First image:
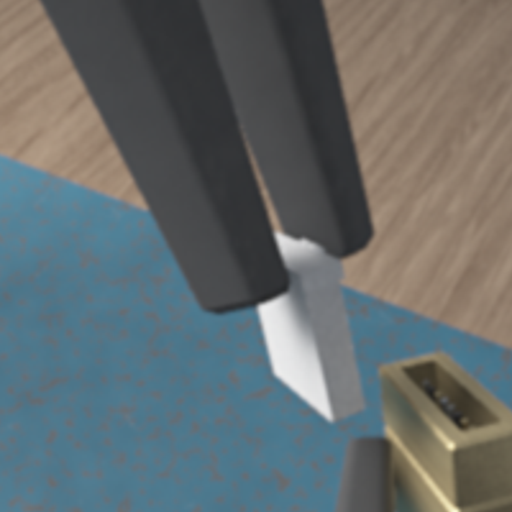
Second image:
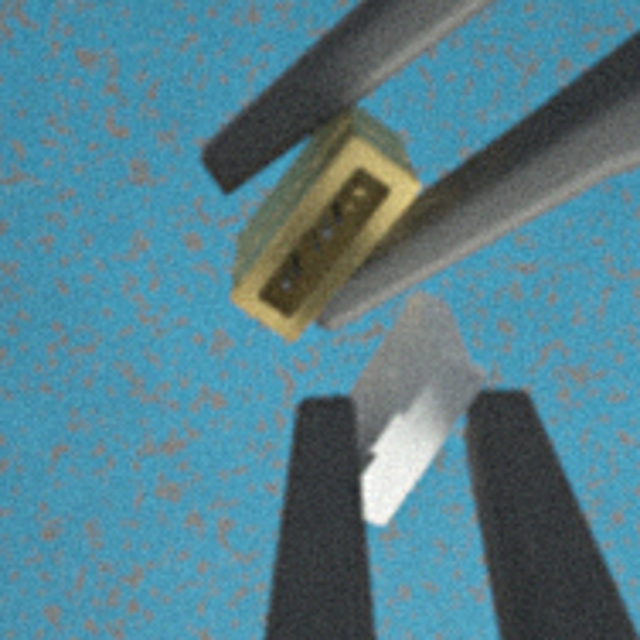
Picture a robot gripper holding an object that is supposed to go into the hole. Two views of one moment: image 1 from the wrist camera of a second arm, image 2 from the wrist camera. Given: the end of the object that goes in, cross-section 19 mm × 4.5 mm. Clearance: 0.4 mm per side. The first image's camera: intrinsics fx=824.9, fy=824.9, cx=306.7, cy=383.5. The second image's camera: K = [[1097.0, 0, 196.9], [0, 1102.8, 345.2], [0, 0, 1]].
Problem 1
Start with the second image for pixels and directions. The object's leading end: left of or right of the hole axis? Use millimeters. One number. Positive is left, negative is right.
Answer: -5.4
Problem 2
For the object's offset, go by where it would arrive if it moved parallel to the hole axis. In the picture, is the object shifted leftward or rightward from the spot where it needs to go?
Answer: It's shifted rightward.
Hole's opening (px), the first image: [446, 392]
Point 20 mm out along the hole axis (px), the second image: [330, 310]
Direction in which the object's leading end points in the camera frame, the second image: [0.03, -0.46, 0.89]
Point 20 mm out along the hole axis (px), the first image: [436, 236]
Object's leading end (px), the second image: [390, 359]
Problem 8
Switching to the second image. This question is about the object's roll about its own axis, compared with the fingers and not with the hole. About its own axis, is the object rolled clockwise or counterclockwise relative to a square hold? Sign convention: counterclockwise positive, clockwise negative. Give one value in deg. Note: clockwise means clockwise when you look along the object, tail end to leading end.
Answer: -31.2
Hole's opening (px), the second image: [322, 244]
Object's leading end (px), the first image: [317, 390]
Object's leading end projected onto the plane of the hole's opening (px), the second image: [389, 355]
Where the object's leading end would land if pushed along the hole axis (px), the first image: [318, 399]
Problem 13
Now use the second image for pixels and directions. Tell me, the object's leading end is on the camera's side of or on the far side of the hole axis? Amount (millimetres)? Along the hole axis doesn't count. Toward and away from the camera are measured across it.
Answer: 15.2 mm to the far side
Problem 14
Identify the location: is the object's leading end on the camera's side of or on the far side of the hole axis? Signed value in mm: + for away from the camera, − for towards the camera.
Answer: 15.2
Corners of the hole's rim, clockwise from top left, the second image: [358, 163], [394, 190], [289, 321], [254, 296]
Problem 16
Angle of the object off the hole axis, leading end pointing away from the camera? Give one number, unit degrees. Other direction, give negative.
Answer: -4.1
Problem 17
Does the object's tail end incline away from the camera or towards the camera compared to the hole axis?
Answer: Away
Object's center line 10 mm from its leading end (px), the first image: [301, 318]
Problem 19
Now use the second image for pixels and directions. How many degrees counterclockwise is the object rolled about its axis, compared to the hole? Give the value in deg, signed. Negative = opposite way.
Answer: 8.4
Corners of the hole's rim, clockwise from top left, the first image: [398, 367], [434, 359], [503, 421], [461, 432]
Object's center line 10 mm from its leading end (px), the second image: [401, 402]
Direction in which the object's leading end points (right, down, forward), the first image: [0.20, 0.89, 0.41]
